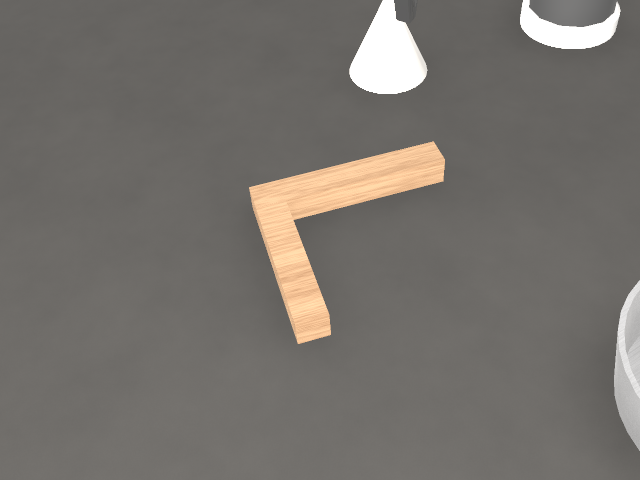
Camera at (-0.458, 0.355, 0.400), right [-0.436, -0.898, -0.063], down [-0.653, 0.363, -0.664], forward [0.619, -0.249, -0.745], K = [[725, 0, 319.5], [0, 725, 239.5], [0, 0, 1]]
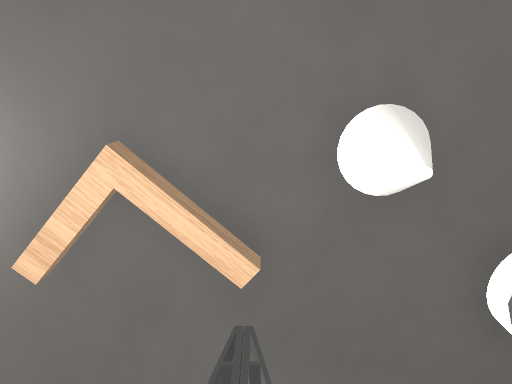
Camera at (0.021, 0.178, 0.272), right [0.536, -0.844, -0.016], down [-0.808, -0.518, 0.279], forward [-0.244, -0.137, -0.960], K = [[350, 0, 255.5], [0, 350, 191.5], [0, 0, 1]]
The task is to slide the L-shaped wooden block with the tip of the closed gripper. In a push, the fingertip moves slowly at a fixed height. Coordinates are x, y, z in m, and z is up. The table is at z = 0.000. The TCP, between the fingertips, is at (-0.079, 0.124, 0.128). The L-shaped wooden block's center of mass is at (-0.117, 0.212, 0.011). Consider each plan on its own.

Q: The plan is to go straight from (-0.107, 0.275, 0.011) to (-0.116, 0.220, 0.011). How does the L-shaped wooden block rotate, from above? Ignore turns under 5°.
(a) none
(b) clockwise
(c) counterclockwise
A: a

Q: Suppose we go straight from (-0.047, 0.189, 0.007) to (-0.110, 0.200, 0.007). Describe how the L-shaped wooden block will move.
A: It slides, and turns clockwise by about 5° (seen from above).

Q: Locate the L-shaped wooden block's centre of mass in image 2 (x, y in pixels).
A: (132, 219)

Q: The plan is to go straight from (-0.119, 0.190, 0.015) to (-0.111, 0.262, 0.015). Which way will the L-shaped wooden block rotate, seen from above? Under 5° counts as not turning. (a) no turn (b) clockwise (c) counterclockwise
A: a

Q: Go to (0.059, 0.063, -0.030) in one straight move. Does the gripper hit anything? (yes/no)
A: yes

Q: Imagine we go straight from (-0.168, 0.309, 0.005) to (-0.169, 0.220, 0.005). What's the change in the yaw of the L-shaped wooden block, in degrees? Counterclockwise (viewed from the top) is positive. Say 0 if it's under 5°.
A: 26
